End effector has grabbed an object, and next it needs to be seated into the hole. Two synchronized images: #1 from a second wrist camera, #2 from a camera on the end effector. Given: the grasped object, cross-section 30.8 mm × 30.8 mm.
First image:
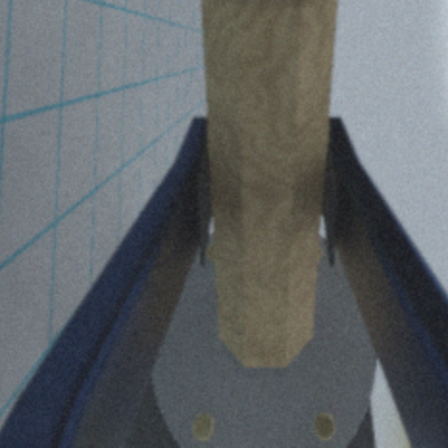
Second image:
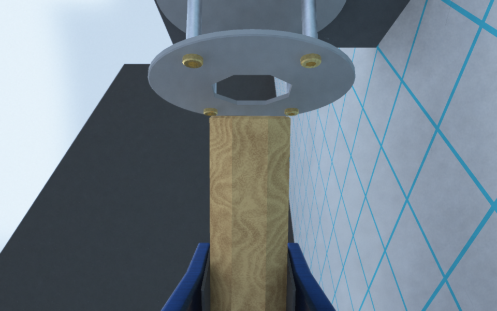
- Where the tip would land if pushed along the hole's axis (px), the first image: (265, 326)
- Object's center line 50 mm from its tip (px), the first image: (266, 215)
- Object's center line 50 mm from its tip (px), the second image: (248, 237)
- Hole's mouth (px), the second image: (251, 91)
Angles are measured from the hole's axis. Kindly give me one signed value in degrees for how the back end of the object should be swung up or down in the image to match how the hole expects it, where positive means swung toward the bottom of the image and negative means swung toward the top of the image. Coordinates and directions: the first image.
+18°
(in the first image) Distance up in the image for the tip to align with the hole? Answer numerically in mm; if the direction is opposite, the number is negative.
1.1
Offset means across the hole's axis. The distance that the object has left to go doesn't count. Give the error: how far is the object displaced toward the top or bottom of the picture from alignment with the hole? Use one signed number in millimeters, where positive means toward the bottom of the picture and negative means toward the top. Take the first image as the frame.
+1.1 mm
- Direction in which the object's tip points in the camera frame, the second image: [0.01, -0.99, -0.12]
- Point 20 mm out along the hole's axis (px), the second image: (251, 139)
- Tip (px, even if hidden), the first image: (265, 318)
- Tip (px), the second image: (250, 115)
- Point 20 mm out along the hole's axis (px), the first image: (263, 307)
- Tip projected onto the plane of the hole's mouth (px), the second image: (250, 90)
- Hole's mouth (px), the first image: (263, 323)
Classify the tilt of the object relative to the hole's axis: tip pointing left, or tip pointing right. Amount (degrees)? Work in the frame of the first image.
Left, 1°
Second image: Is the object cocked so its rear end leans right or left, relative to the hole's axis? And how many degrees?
Left, 1°
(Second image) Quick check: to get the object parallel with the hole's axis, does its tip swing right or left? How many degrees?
Left, 1°
